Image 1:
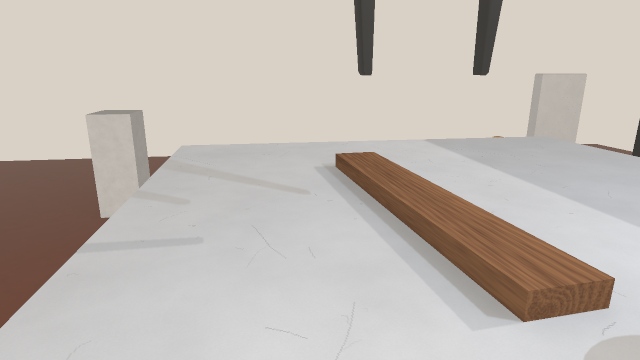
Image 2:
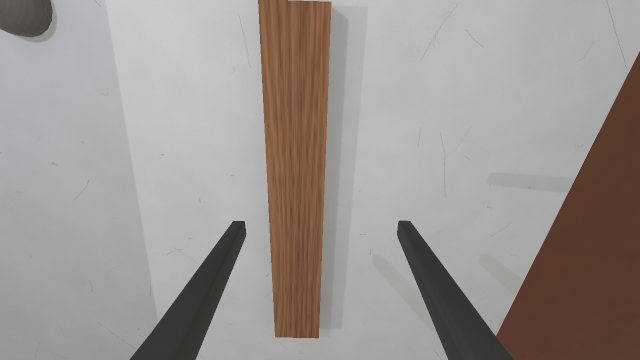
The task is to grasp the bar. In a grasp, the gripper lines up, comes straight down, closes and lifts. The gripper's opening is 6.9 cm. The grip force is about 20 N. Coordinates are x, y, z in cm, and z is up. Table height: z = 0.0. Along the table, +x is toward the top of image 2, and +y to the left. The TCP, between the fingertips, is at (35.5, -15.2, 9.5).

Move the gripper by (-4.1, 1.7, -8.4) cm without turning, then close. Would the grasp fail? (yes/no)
no

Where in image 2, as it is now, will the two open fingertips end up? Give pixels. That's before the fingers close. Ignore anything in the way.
(255, 212) and (343, 212)
